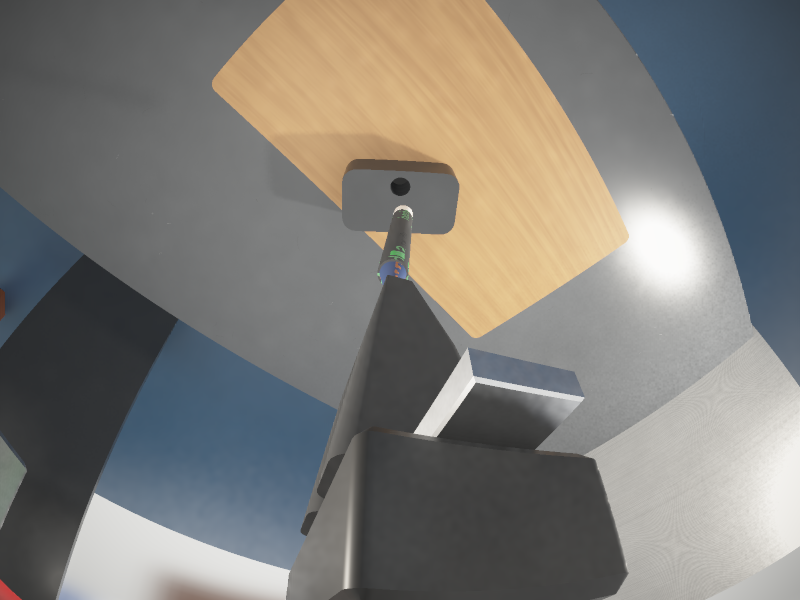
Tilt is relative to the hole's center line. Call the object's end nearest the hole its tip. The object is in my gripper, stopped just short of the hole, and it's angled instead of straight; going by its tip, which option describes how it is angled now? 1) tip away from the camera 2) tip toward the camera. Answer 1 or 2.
1
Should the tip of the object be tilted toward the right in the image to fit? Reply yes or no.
no
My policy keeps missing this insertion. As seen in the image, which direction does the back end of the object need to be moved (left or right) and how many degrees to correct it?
Right, 3 degrees
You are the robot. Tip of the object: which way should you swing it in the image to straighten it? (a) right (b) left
b
